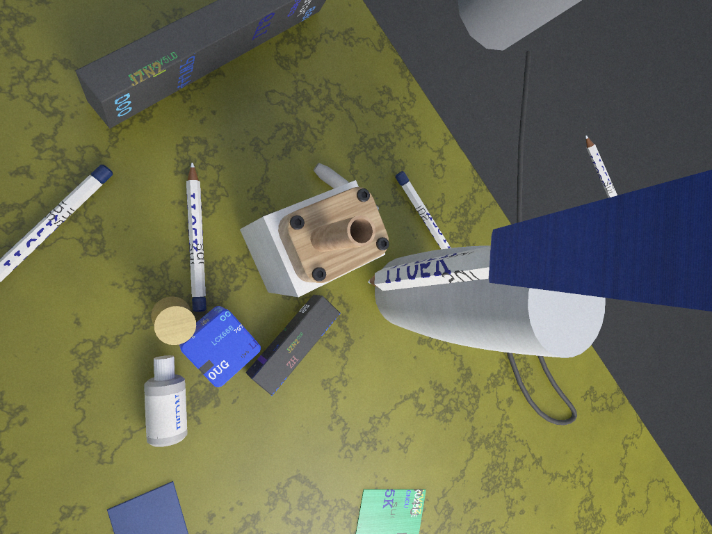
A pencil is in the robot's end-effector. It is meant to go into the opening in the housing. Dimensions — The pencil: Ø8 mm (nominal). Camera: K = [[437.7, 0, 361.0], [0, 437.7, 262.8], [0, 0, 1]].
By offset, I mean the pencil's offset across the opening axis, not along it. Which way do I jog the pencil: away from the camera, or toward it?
away

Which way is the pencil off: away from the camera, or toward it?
toward

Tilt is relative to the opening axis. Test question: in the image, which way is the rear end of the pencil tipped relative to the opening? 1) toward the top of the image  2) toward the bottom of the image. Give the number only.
1

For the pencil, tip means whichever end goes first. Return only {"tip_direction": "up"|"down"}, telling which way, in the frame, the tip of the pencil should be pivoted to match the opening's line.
{"tip_direction": "up"}

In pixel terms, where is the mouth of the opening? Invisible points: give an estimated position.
[361, 230]

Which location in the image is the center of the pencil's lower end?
[369, 281]

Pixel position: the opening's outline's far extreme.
[372, 230]

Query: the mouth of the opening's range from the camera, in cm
17.4 cm

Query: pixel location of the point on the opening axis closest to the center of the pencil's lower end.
[372, 228]

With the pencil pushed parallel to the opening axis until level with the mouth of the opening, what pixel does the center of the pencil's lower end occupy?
[358, 281]

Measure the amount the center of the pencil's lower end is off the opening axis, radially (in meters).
0.0201
